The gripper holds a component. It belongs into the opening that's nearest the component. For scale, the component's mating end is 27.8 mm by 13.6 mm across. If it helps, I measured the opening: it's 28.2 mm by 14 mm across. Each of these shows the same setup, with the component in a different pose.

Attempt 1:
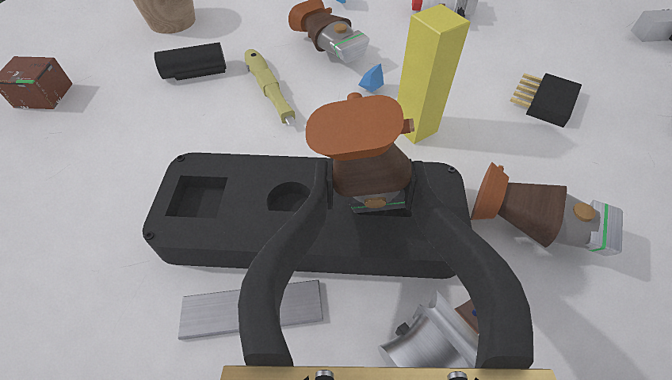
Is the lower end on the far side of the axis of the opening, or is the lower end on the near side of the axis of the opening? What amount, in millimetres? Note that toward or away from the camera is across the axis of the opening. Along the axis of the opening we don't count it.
0.0 mm
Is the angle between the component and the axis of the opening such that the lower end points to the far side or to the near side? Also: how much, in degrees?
13° to the far side
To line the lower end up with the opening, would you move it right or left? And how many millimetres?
2.5 mm right
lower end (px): (380, 198)
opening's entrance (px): (384, 204)

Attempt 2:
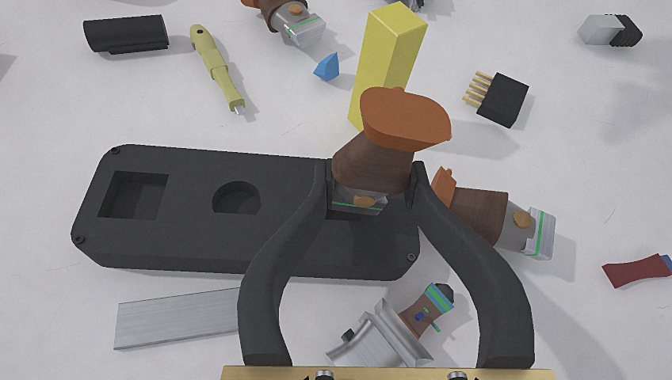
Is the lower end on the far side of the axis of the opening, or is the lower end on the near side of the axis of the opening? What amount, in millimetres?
3.5 mm to the far side
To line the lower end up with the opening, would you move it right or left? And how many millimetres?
7.4 mm left
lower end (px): (351, 201)
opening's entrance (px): (334, 207)

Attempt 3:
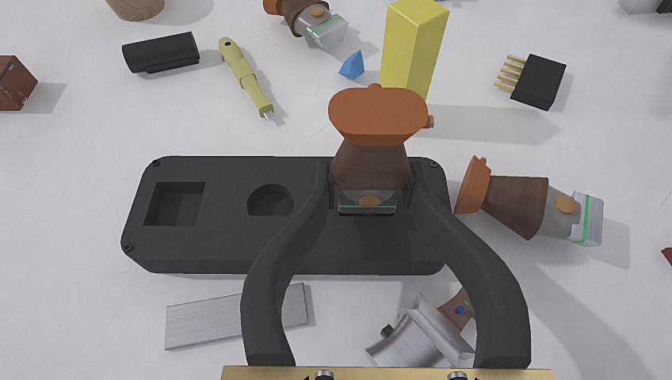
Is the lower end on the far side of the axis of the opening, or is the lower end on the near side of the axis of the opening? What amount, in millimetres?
0.0 mm
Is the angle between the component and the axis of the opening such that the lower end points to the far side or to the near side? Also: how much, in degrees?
0°
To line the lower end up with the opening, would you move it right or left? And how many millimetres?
0.0 mm
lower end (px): (366, 202)
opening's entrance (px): (366, 204)

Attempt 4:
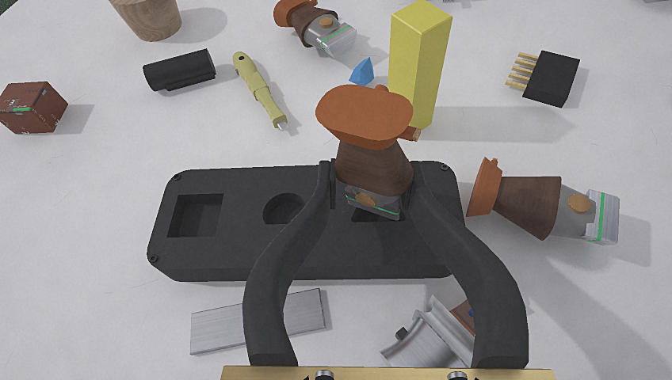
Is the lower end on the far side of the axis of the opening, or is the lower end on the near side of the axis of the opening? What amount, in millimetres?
0.1 mm to the far side
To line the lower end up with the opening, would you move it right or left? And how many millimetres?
0.1 mm right
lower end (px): (377, 202)
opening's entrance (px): (377, 209)

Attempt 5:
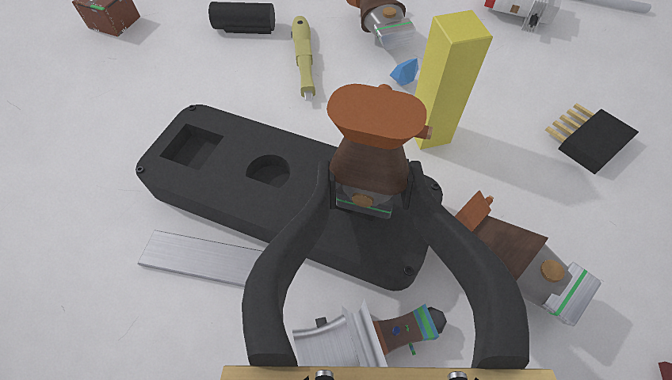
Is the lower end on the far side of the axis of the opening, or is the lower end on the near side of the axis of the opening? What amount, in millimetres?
1.8 mm to the near side
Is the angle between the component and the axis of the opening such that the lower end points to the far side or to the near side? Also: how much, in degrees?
0°
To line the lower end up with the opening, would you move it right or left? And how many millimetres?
6.8 mm left
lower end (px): (365, 202)
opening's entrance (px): (352, 201)

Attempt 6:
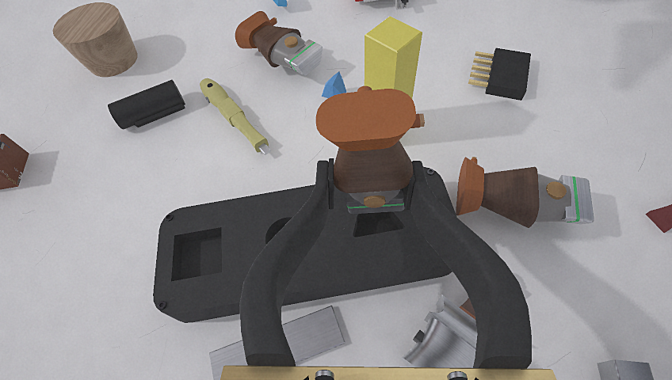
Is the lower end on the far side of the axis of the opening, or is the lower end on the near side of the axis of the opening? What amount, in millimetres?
2.5 mm to the far side
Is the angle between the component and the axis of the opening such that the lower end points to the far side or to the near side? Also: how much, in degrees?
2° to the far side
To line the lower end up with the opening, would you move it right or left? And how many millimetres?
0.9 mm right
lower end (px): (376, 201)
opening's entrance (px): (376, 221)

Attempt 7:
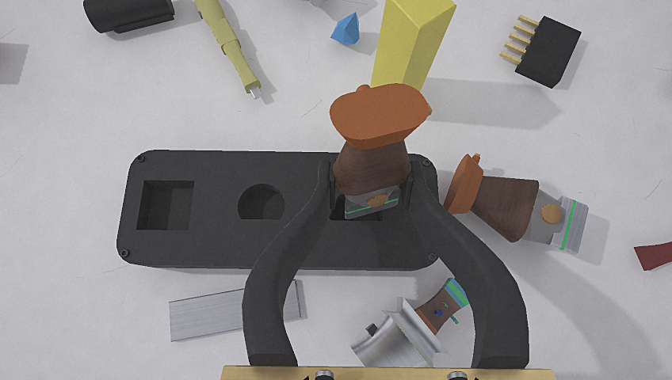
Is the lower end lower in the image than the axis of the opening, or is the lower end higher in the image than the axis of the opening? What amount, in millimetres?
1.7 mm higher
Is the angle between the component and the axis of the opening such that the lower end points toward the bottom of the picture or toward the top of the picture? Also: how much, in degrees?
16° down
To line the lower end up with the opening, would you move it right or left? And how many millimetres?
5.4 mm left
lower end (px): (367, 202)
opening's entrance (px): (356, 207)

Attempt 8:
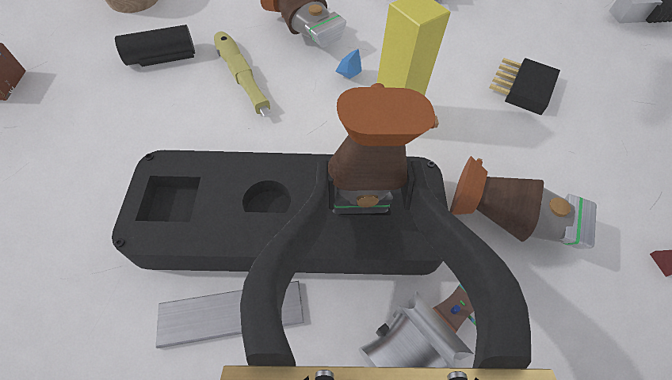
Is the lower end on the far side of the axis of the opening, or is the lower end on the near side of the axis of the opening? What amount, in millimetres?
0.8 mm to the near side
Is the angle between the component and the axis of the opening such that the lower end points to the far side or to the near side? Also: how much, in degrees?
1° to the near side
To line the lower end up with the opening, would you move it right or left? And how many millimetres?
2.3 mm right
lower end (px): (358, 202)
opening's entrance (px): (363, 202)
